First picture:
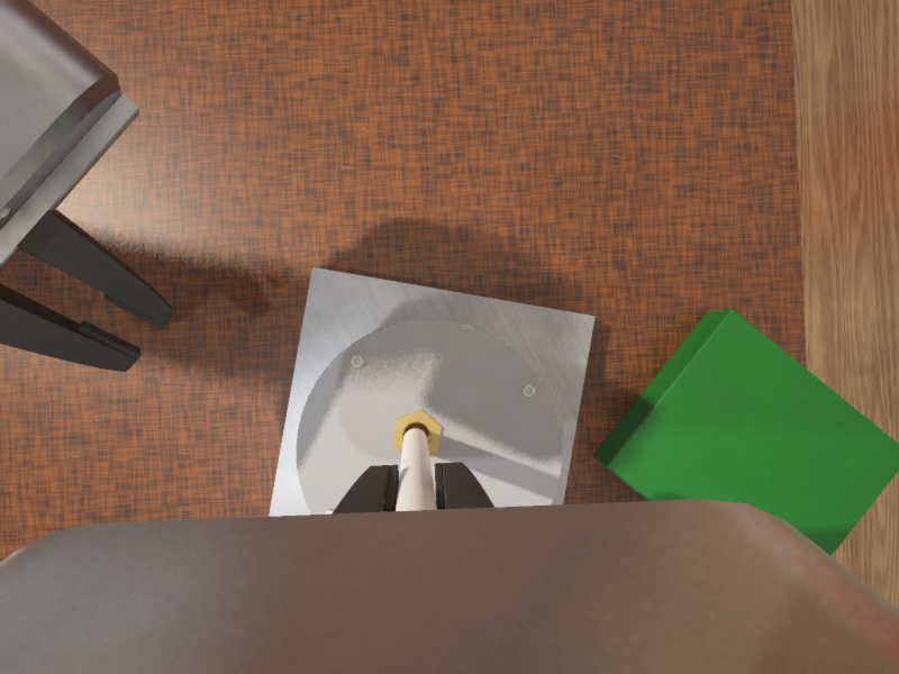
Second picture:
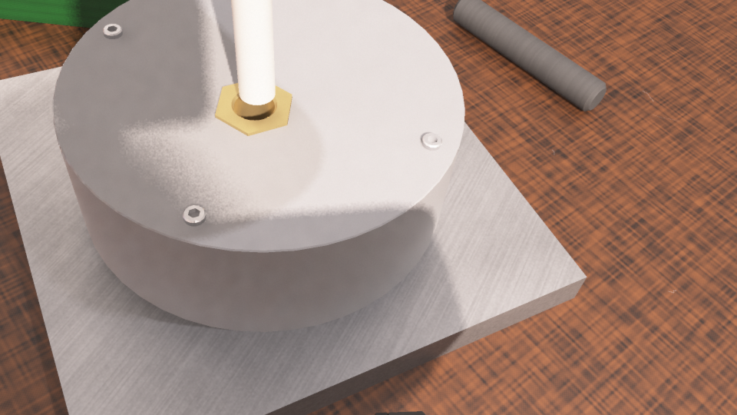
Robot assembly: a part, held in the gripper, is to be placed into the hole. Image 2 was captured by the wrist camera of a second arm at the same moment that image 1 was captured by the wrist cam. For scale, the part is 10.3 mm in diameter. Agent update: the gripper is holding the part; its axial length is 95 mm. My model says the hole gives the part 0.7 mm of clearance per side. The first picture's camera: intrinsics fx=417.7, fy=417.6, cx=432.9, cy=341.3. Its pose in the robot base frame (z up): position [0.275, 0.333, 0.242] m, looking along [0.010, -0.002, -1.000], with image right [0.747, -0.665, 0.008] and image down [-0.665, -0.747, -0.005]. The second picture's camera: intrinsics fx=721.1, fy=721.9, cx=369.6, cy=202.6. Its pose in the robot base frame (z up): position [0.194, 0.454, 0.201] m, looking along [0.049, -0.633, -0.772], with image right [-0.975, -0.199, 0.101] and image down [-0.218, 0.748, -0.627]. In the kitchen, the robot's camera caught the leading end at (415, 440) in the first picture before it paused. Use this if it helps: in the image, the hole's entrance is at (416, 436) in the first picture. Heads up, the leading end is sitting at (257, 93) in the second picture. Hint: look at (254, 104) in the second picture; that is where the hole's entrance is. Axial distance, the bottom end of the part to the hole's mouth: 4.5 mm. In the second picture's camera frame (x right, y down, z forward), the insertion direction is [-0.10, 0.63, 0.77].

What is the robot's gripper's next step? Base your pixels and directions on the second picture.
Shift the part 0.9 mm left. Then slide it straight in.
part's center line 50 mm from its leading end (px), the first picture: (415, 475)
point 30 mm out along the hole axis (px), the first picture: (414, 453)
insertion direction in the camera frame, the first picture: [-0.01, 0.01, 1.00]
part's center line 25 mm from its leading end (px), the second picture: (252, 19)
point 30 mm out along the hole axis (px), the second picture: (251, 19)
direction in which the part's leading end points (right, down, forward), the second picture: [-0.07, 0.65, 0.76]
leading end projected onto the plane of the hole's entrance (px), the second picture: (257, 104)
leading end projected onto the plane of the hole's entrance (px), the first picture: (415, 437)
